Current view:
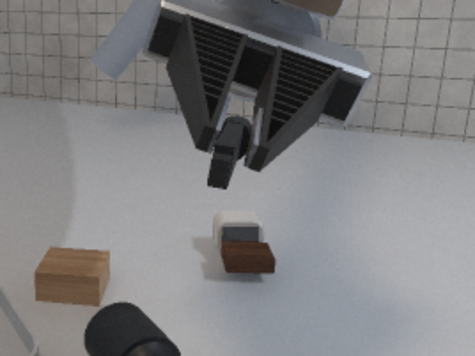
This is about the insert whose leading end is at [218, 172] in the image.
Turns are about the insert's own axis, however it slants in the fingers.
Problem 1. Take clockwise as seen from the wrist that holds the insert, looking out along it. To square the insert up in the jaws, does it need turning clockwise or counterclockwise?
counterclockwise
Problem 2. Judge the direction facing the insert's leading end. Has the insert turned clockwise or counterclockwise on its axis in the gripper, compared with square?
counterclockwise
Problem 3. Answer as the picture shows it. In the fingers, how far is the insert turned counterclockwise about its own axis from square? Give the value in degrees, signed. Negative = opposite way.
12
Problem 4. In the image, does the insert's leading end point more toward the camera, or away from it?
toward
